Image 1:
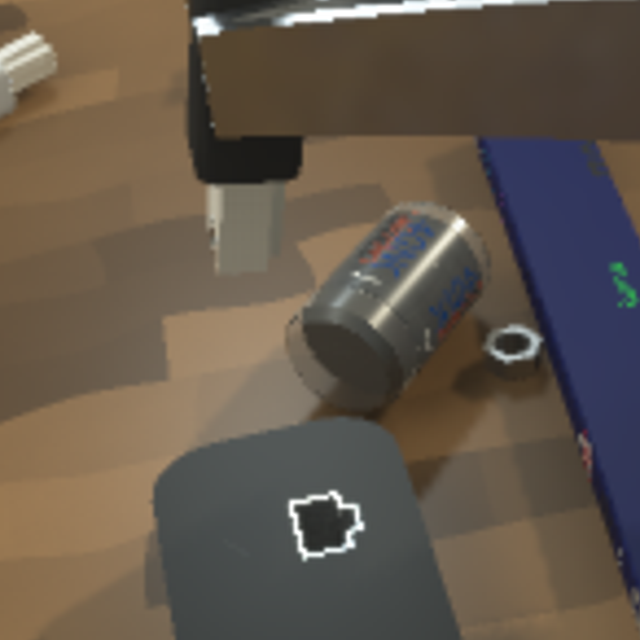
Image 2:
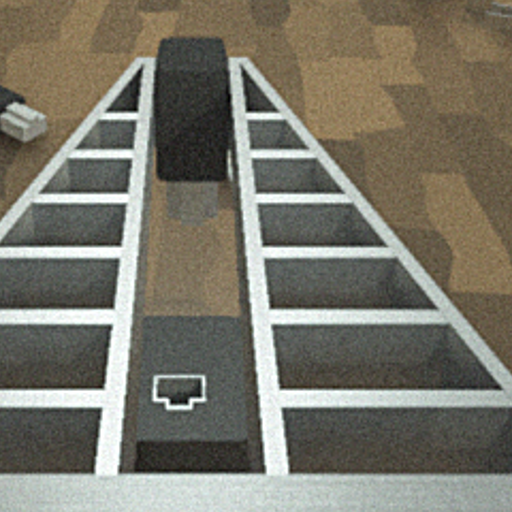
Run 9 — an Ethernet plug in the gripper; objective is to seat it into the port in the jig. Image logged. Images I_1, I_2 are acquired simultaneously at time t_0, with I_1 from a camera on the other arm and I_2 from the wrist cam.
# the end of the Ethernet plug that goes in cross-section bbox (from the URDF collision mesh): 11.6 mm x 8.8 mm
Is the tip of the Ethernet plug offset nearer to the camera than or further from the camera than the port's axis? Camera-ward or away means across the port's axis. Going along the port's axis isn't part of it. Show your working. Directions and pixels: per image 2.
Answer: Image 2: tip at (192,208), port at (179,388)
Image 1: tip at (237,250), port at (320,524)
Let g be the gap along the axis, d the offset away from image 2's camera, and s the offset to the right in image 2
s ≈ 3.3 mm
In image 2 it looks 38.5 mm out along the axis: 0.69 g + 0.73 d - 0.01 s = 38.5
In image 1 it looks -5.0 mm across the axis (right is positive): -1.0 d - 0.07 s = -5.0
Solving: g = 50.8 mm, d = 4.8 mm
Answer: further
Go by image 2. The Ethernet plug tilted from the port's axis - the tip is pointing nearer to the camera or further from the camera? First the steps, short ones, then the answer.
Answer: Tip at (192,208)
30 mm back along its center line: (192,111)
If it were straight, that would be at (192,96)
The difference has a component of 12.9 px nearer to the camera
At about 2.32 px/mm, that's 12.9 / 2.32 = 5.6 mm
Its top leans asin(5.6 / 30) = 11° that way, so its tip points further from the camera
Answer: further
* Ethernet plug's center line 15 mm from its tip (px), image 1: (242,155)
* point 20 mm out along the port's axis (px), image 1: (304,428)
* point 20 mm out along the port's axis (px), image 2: (179,326)
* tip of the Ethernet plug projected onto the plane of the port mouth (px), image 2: (192,373)
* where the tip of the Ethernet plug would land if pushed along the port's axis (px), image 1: (286,517)
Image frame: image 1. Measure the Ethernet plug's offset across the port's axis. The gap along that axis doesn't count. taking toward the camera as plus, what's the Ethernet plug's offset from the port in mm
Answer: -3.0 mm
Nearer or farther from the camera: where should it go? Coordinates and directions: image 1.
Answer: nearer
